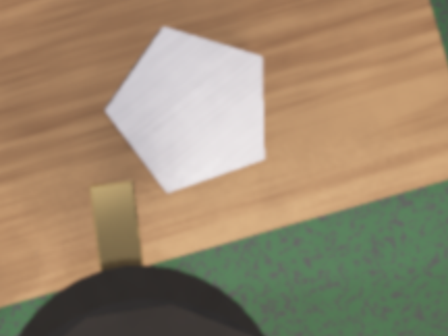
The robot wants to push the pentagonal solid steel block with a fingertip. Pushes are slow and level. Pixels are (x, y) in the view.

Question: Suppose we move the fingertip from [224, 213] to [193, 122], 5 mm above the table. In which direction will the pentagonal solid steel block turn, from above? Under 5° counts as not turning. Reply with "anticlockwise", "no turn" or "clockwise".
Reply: no turn
